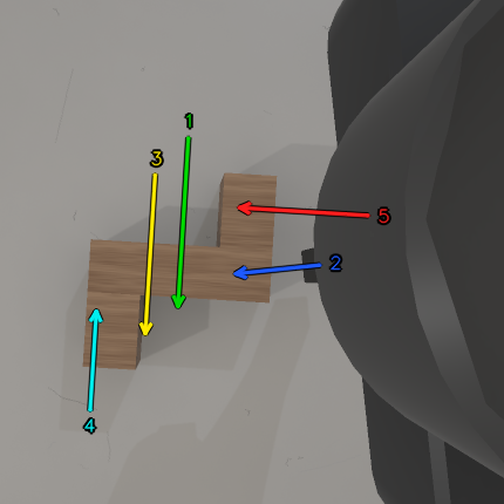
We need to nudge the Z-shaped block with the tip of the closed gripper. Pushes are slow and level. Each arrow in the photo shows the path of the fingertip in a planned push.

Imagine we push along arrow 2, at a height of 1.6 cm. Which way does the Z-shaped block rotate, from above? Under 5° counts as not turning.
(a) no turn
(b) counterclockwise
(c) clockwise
a
